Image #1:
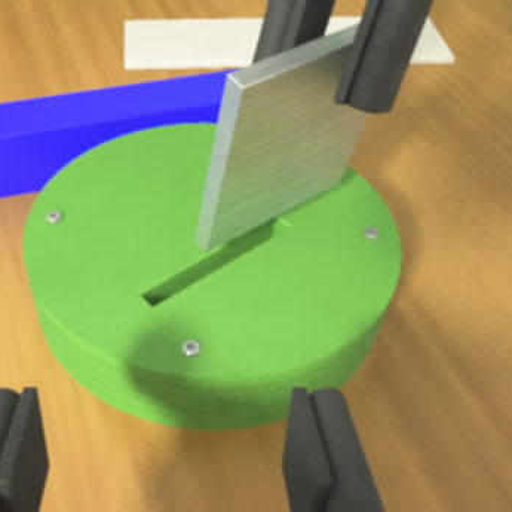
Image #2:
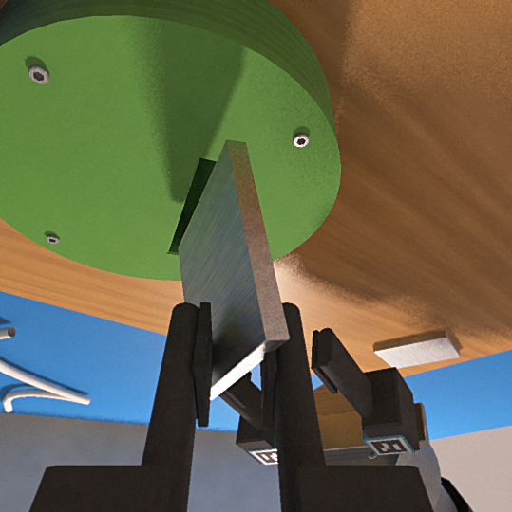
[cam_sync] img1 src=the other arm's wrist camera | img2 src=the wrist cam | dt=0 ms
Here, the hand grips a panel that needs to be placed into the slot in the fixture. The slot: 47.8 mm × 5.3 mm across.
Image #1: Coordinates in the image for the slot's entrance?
(218, 257)
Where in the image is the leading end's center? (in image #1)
(270, 210)
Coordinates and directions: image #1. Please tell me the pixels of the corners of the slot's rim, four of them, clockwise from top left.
(140, 293), (275, 216), (289, 225), (153, 305)
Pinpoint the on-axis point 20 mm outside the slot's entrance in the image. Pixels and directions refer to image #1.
(223, 196)
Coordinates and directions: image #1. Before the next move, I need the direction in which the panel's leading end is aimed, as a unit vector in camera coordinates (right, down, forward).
[-0.10, 0.51, 0.86]
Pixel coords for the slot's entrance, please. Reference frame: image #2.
(190, 214)
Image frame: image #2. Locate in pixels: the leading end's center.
(206, 202)
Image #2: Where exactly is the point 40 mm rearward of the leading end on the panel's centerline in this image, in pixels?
(229, 344)
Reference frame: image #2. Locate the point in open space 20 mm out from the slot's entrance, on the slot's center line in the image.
(187, 270)
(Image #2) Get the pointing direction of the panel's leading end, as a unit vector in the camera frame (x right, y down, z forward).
[-0.16, -0.89, 0.43]
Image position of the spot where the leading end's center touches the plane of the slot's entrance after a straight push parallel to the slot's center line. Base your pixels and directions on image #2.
(207, 180)
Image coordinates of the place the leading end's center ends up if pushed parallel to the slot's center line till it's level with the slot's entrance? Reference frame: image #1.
(266, 233)
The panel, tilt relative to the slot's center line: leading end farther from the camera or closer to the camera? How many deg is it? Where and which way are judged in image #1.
Farther, 7°
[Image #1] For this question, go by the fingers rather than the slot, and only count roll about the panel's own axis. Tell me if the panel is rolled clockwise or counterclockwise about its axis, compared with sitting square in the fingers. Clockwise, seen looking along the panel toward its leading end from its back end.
Clockwise
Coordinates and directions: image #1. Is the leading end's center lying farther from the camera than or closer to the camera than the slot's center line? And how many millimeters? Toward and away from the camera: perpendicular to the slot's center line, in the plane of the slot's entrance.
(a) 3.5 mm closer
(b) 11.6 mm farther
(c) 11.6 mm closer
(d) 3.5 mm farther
b
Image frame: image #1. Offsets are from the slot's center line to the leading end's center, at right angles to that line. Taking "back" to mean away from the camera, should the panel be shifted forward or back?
forward
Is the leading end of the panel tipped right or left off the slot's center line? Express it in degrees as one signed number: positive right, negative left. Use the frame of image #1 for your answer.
-7
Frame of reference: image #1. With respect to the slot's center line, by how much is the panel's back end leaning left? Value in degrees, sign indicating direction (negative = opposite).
-7
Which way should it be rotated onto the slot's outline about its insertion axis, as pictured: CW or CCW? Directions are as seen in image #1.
CCW
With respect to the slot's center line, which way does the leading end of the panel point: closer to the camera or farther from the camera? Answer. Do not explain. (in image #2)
Closer
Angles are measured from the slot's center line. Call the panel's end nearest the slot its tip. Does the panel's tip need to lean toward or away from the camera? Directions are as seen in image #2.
It needs to lean away from the camera.
